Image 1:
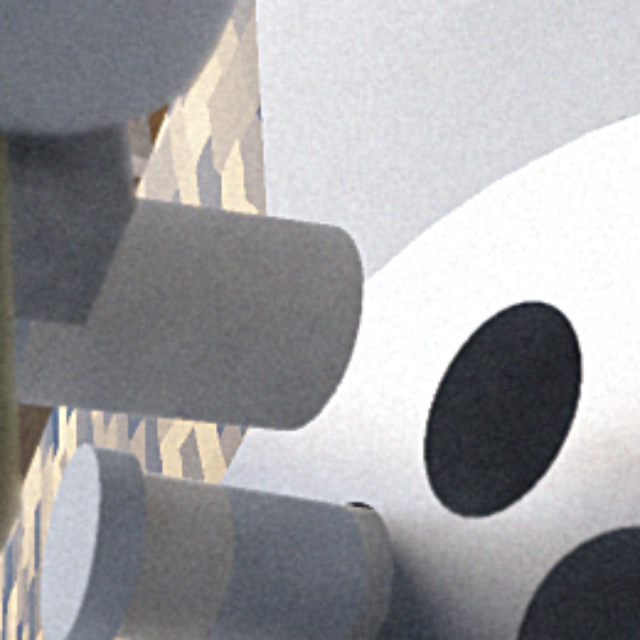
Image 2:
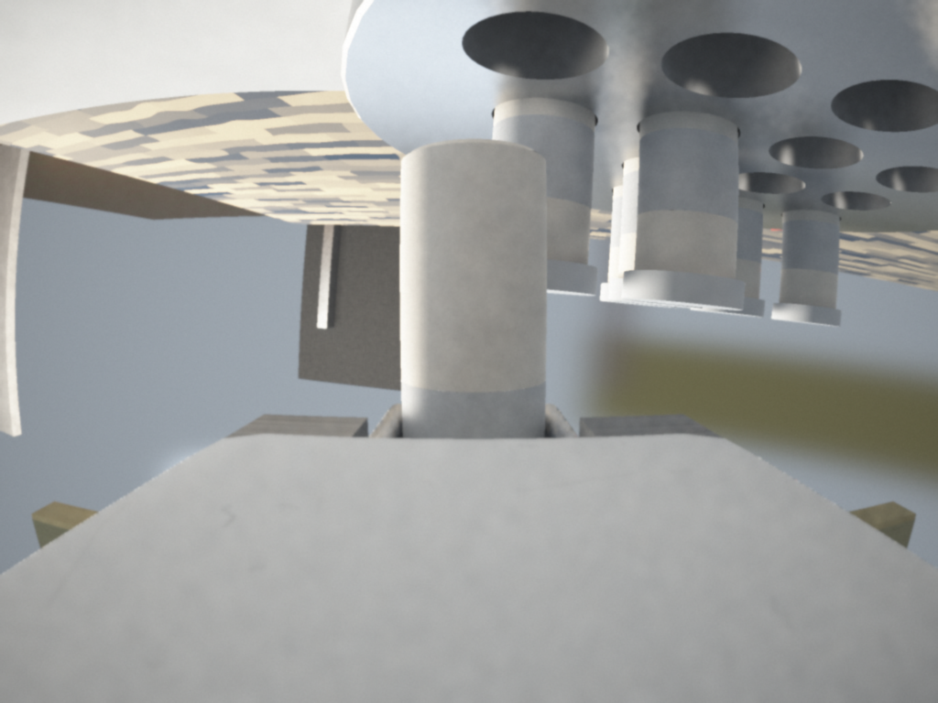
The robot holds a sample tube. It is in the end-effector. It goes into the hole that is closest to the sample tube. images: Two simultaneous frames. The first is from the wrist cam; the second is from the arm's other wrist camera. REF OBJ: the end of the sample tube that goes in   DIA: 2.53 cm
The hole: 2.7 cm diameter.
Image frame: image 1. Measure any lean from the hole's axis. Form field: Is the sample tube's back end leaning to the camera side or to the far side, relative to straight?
The back end leans 2.8° to the camera side.

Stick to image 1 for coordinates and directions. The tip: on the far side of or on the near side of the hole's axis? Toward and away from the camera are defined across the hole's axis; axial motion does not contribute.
Far side

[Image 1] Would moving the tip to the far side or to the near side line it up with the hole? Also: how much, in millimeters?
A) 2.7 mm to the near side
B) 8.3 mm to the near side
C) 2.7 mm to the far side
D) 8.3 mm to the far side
B

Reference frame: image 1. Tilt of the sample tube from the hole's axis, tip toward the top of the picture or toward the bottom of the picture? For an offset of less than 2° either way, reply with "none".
Up

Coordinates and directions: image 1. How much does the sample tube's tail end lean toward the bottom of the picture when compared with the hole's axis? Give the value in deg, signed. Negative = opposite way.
3.4
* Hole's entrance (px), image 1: (494, 411)
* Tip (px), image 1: (311, 332)
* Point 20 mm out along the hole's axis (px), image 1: (344, 383)
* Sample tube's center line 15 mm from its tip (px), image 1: (200, 318)
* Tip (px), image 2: (473, 157)
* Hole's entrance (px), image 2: (535, 49)
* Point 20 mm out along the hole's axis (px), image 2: (529, 148)
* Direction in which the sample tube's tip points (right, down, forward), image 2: [0.00, -0.99, -0.10]
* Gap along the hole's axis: 22.1 mm
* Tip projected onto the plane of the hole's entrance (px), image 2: (482, 49)
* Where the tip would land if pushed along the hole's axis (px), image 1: (468, 362)
